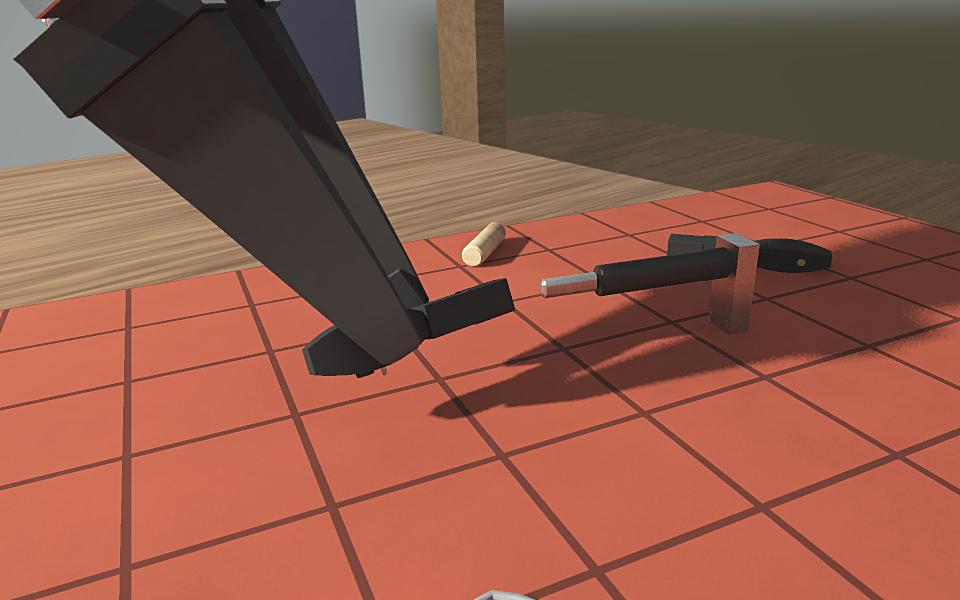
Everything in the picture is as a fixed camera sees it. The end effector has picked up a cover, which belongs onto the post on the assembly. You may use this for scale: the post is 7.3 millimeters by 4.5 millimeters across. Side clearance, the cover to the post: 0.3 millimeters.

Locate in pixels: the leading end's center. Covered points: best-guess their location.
[504, 295]
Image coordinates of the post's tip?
[541, 289]
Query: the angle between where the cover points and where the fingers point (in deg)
66
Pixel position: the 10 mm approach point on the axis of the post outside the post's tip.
[515, 293]
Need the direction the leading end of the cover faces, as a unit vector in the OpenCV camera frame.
[0.80, -0.27, 0.54]
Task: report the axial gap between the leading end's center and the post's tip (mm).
14
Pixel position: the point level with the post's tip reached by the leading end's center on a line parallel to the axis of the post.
[541, 289]
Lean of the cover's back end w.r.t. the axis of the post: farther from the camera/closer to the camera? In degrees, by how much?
18 degrees closer
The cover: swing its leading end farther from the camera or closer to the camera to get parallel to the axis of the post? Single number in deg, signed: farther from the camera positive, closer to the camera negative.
-18
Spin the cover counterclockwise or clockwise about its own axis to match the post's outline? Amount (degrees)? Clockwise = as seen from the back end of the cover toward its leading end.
23 degrees clockwise
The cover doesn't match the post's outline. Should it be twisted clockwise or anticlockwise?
clockwise
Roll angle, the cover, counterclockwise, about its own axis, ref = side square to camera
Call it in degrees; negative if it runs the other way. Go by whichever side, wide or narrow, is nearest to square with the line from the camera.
-5
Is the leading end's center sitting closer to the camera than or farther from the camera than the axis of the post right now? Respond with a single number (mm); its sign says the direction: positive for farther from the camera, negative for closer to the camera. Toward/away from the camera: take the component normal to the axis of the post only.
0
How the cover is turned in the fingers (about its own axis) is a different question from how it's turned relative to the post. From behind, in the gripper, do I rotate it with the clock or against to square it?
with
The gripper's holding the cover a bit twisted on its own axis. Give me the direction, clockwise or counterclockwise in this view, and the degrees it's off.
Counterclockwise, 23°
